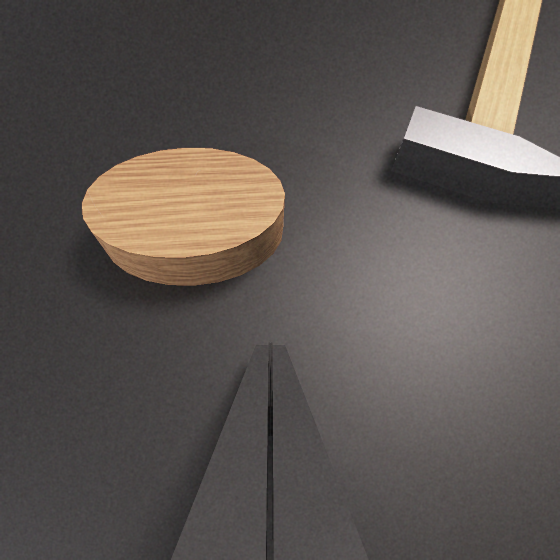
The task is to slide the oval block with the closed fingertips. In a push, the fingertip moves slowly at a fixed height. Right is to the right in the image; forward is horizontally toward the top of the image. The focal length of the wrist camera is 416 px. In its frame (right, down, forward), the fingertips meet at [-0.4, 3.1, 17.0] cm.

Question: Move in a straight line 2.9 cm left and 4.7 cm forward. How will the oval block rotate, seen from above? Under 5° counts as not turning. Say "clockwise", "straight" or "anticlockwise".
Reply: straight

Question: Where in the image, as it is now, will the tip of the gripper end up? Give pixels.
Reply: [209, 254]

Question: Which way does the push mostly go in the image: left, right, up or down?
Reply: up

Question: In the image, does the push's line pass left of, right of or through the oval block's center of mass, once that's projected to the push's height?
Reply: Through it

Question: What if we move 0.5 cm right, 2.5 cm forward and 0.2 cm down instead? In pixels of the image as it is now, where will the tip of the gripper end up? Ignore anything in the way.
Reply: [281, 301]

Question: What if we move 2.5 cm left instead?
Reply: [208, 356]

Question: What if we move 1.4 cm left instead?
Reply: [236, 356]

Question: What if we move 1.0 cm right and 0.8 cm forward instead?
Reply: [293, 338]

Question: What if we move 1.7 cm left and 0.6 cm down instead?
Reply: [230, 359]

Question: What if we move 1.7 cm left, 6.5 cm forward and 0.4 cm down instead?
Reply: [237, 226]

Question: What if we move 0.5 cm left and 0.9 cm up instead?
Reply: [258, 349]
